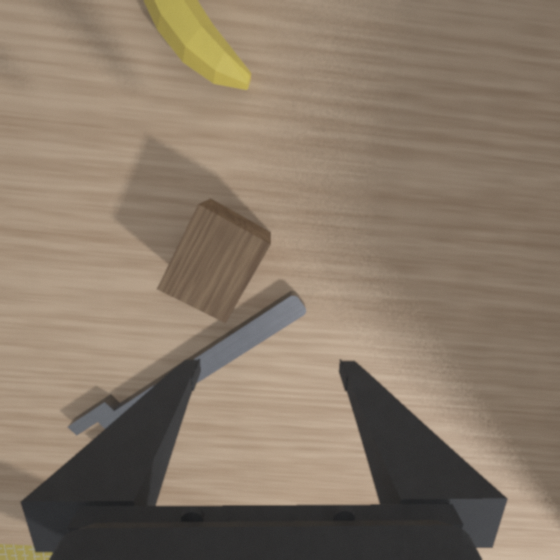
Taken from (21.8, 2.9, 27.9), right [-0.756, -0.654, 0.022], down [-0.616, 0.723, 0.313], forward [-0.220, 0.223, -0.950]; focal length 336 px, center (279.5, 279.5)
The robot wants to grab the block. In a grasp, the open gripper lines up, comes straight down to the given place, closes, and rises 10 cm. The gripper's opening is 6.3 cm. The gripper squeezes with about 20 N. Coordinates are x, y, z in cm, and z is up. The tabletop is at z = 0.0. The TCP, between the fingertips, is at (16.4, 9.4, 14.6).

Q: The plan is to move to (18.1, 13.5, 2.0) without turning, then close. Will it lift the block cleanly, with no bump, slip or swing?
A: No

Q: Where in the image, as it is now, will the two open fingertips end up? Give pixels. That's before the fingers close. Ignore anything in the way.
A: (184, 302) and (260, 303)
